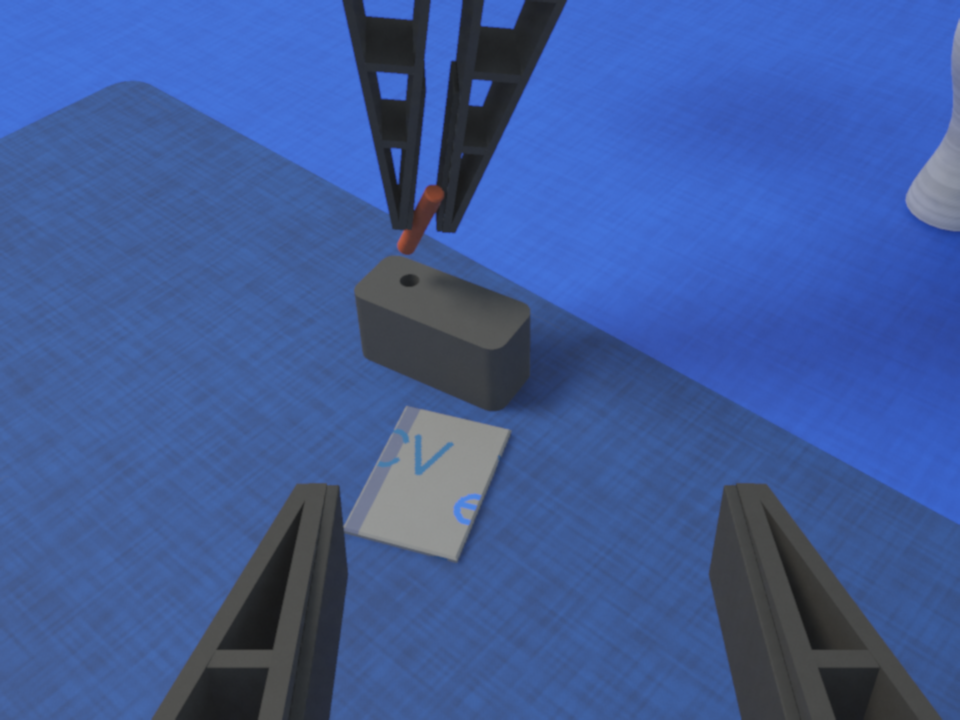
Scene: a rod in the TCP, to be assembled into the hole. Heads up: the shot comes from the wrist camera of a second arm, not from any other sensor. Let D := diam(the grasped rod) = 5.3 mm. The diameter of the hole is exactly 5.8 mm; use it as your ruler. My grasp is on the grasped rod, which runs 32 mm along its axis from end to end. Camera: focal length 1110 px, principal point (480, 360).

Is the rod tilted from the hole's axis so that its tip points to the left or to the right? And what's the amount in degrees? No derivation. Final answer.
left, 16°
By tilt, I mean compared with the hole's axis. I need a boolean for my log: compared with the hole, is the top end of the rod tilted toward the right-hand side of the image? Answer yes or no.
yes
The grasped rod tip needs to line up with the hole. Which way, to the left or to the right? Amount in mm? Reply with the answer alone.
right, 0.2 mm
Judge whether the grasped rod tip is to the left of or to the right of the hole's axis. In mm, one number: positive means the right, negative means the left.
-0.2
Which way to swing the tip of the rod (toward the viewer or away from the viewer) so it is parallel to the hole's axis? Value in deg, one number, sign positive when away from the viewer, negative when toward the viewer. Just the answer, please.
-25
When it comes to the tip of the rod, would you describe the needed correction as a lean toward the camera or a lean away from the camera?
Toward
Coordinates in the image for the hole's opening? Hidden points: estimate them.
(409, 280)
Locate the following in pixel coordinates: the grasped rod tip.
(406, 247)
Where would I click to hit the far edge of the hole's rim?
(409, 274)
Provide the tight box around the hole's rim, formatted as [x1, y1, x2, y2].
[399, 274, 419, 287]
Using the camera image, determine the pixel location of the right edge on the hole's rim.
(419, 279)
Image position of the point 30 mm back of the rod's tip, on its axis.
(433, 195)
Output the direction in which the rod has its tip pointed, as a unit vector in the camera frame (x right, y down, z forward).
[-0.29, 0.36, 0.89]
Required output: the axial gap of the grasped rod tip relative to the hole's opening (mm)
12.2 mm
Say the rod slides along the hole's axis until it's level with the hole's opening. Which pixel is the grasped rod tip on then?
(409, 280)
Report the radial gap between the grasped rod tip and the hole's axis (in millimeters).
0.2 mm
